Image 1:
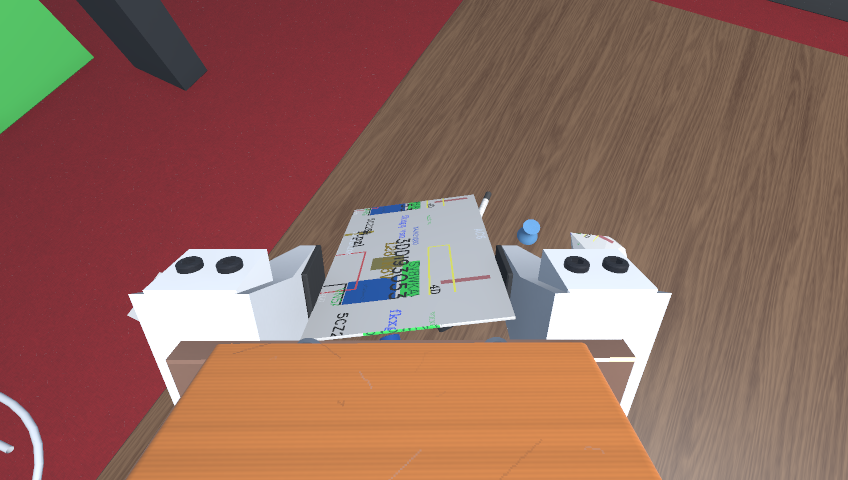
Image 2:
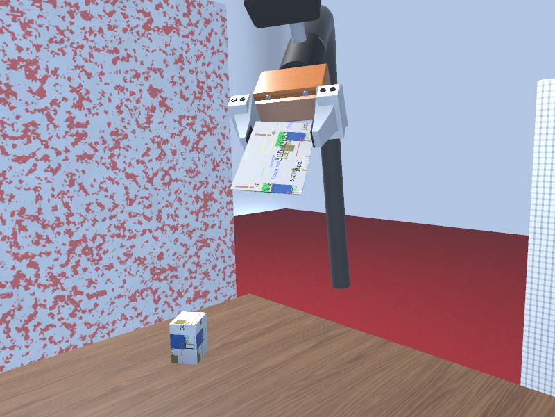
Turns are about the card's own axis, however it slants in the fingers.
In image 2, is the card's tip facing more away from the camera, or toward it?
toward
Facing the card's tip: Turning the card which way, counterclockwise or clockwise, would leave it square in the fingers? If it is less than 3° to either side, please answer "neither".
counterclockwise
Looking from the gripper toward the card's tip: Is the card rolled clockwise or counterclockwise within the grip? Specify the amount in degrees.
counterclockwise, 8°
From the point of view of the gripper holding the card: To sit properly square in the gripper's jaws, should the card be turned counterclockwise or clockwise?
clockwise
